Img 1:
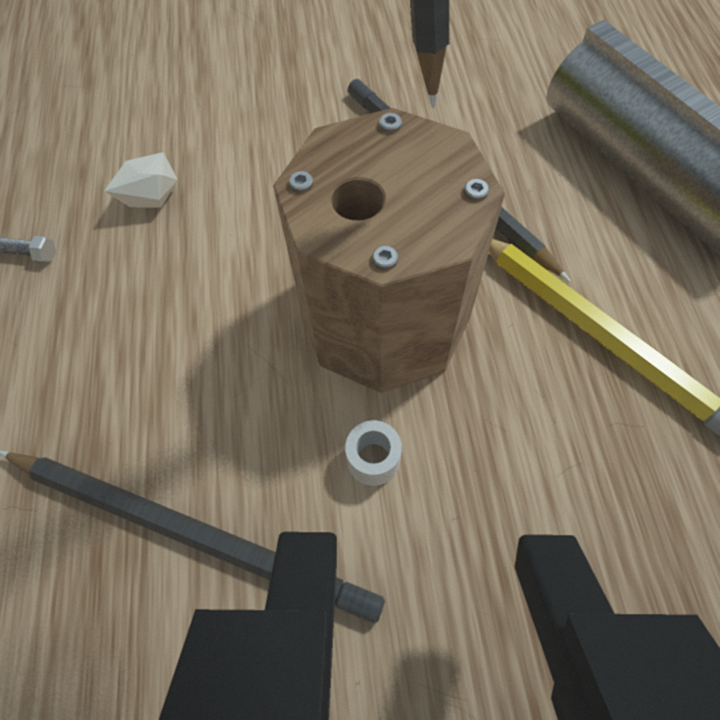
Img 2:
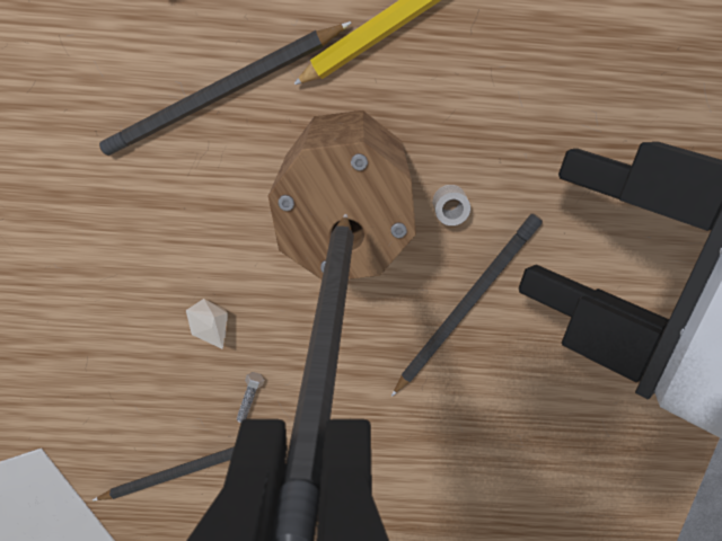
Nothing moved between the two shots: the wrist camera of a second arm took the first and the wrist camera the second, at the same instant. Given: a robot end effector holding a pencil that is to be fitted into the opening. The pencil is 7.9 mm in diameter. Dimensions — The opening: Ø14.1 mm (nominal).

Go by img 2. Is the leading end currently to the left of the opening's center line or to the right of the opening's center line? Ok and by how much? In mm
Left, 1 mm
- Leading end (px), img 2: (345, 214)
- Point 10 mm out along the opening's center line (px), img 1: (356, 170)
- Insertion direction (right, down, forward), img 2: [0.00, -0.44, 0.90]
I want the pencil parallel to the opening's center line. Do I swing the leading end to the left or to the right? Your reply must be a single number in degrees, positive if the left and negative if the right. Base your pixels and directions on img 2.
2
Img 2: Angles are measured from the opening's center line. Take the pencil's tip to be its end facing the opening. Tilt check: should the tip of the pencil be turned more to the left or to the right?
left
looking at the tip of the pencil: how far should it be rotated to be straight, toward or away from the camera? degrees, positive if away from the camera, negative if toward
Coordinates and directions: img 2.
+6°
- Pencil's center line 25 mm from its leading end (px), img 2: (340, 248)
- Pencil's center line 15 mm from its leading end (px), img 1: (431, 45)
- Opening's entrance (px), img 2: (347, 235)
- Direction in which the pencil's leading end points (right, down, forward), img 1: [0.14, 0.46, 0.87]
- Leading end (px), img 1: (433, 106)
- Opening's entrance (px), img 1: (357, 198)
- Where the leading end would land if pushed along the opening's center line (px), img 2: (347, 192)
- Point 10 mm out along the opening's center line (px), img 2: (346, 245)
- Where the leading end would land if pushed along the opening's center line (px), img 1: (425, 187)
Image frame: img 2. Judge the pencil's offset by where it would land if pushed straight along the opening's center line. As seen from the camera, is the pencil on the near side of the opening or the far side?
near
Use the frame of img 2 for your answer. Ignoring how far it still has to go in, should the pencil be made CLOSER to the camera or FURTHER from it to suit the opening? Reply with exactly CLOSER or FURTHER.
FURTHER
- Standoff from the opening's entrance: 26 mm
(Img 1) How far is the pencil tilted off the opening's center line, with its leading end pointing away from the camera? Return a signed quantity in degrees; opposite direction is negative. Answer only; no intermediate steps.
-1
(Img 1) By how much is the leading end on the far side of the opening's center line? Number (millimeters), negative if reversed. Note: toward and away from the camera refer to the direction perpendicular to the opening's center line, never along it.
4
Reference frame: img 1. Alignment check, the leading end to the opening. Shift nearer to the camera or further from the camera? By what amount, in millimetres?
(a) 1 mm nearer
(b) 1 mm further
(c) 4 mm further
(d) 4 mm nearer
d
